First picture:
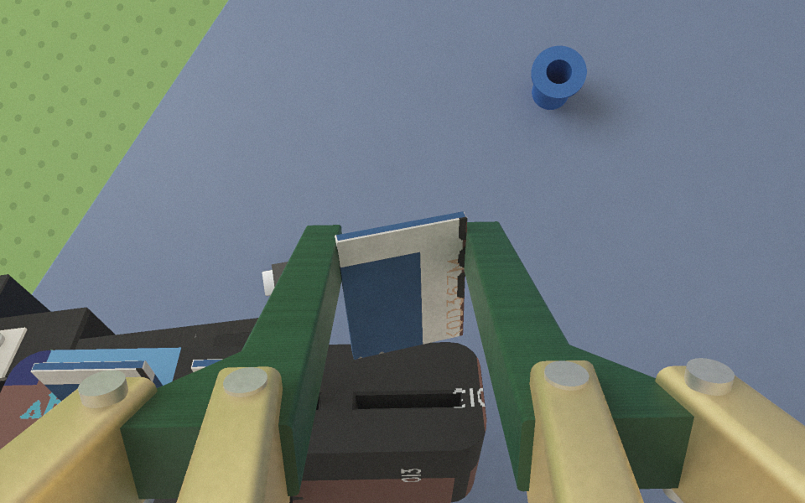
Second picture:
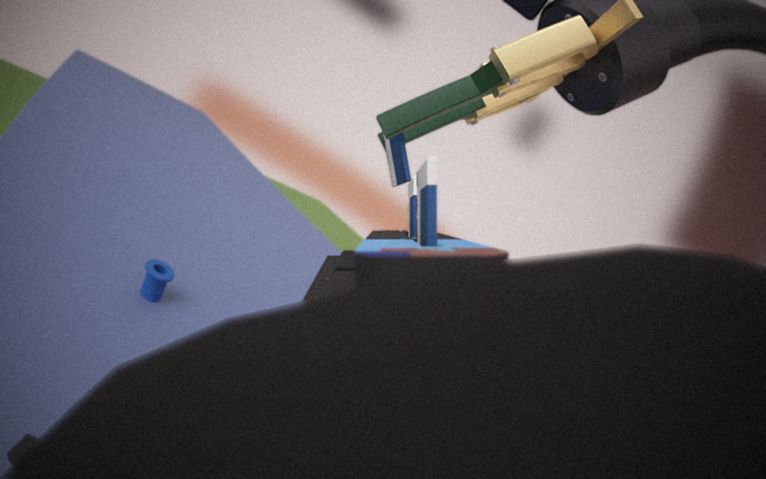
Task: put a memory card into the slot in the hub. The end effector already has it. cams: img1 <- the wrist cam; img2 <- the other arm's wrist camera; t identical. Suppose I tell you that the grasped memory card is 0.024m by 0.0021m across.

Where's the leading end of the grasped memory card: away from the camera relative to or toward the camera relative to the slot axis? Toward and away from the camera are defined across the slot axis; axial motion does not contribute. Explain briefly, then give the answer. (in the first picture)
The first picture: leading end at [408, 344], slot at [408, 399]
The second picture: leading end at [401, 184], slot at [406, 231]
Let g be the gap along the axis, d the offset away from the first picture's camera, and s the offset to the right in the first picture
s ≈ 0.1 mm
In the first picture it looks 11.5 mm out along the axis: 0.44 g + 0.9 d = 11.5
In the second picture it looks 21.1 mm out along the axis: 1.0 g + 0.04 s = 21.1
Solving: g = 21.1 mm, d = 2.5 mm
Answer: Away

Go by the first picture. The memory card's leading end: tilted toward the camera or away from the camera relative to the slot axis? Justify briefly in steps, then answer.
If it were straight, the memory card would be seen about 31° from end-on
It's seen about 41° from end-on
Its rear end leans 41 - 31 = 10° away from the camera, so its leading end points toward the camera
Answer: Toward

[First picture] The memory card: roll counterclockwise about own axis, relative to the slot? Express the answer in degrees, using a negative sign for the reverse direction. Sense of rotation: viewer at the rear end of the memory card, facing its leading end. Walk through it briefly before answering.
Across its leading end, its midline runs from [353, 356] to [461, 332]
Matched to the slot, that would run from [352, 346] to [464, 342]
So it's rolled about 14° counterclockwise
Answer: 14

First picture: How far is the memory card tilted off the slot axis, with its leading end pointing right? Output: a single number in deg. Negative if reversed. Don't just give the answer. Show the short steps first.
Leading end at [408, 344]
30 mm back along its center line: [402, 234]
If it were straight, that would be at [406, 254]
The difference has a component of 4.4 px left
At about 5.61 px/mm, that's 4.4 / 5.61 = 0.8 mm
Its rear end leans asin(0.8 / 30) = 2° that way, so its leading end points right
Answer: 2

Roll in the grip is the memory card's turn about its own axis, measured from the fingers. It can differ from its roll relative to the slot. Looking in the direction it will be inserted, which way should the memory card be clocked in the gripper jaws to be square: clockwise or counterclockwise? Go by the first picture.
Clockwise

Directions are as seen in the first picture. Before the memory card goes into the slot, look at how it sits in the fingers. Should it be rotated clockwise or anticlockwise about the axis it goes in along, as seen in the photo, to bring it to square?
It should be rotated clockwise.

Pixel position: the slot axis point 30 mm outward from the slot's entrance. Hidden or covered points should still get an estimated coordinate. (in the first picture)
[407, 331]

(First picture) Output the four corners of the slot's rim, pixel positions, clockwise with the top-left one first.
[355, 394], [461, 392], [462, 405], [354, 407]

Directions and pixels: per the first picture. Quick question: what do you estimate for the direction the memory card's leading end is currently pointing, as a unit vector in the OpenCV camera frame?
[0.04, 0.77, 0.64]

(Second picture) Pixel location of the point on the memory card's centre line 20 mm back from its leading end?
[393, 141]

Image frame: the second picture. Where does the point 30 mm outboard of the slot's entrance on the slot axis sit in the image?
[406, 164]

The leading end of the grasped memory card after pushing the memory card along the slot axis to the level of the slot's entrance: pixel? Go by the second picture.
[401, 231]

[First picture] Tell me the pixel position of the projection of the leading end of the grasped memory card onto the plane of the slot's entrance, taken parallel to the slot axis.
[408, 390]

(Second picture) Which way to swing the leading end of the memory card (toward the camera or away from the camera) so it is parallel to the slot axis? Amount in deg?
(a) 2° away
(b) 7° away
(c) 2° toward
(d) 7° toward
c
